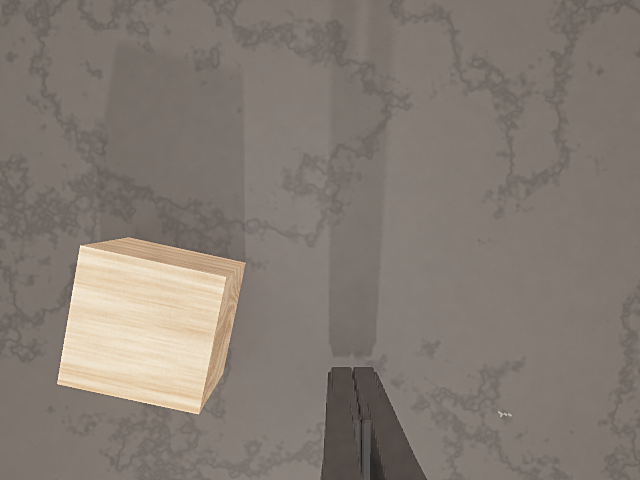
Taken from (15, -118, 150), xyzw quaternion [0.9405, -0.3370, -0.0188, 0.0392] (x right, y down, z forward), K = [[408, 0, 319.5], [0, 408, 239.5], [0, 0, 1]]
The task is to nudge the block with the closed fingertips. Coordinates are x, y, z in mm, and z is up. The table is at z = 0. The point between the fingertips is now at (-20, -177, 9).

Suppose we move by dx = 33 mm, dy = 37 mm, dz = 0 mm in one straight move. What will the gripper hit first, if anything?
Nothing

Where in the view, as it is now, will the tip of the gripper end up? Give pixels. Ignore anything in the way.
(358, 258)

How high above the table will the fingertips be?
9 mm

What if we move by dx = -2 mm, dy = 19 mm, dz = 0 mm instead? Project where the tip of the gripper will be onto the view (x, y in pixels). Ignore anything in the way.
(315, 358)

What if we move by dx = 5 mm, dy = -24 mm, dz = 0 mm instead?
(404, 435)
